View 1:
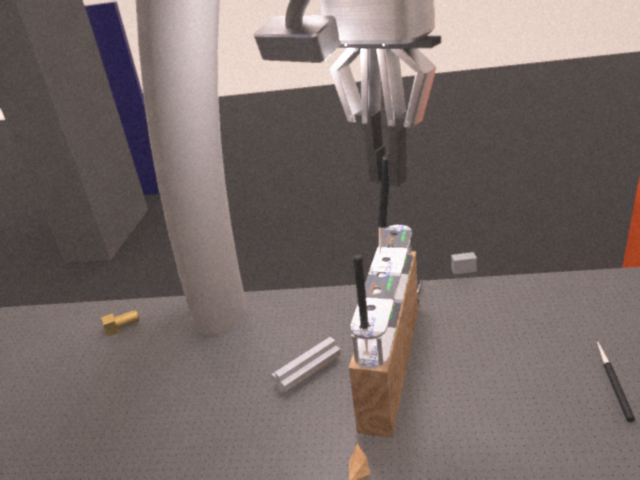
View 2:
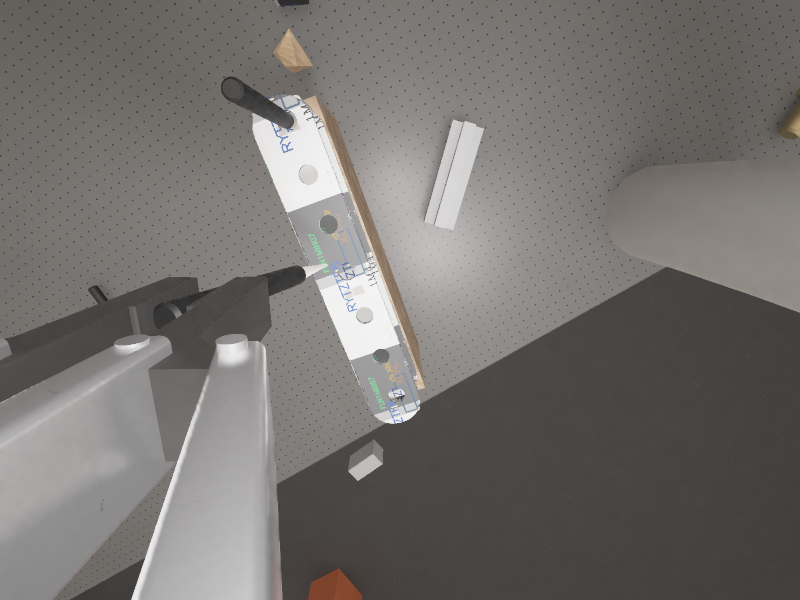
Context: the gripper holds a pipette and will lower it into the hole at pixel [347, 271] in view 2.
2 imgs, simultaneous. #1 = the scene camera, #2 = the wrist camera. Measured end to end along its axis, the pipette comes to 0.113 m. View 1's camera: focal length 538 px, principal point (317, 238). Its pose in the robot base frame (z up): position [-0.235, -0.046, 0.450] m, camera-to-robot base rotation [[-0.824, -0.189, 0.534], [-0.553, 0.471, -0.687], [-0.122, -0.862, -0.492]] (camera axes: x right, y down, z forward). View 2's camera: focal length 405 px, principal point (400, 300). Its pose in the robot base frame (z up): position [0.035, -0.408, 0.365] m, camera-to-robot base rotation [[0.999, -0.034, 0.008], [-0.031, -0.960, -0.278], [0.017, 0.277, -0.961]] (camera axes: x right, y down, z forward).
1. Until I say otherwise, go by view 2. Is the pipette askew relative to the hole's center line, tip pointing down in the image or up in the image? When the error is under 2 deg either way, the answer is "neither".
Down
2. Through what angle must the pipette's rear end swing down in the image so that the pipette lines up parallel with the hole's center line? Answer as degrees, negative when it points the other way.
4
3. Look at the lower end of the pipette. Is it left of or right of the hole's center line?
Left
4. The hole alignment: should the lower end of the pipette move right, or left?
Right
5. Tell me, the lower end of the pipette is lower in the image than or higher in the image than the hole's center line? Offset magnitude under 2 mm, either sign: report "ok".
Higher
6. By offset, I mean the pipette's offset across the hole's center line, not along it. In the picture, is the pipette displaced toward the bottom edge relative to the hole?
No
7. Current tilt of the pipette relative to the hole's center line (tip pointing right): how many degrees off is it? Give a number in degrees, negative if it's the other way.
10
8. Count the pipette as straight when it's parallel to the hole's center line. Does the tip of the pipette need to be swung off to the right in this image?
No.
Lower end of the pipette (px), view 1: (379, 253)
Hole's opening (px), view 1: (381, 274)
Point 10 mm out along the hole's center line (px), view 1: (380, 266)
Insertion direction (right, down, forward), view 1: [0.12, 0.86, 0.49]
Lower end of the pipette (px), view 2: (326, 264)
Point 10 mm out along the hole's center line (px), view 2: (345, 275)
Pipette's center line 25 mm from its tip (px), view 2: (307, 271)
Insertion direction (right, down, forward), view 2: [-0.02, -0.28, 0.96]
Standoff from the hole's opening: 33.1 mm
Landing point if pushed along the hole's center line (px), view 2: (335, 253)
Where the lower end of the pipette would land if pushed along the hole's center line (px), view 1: (381, 280)
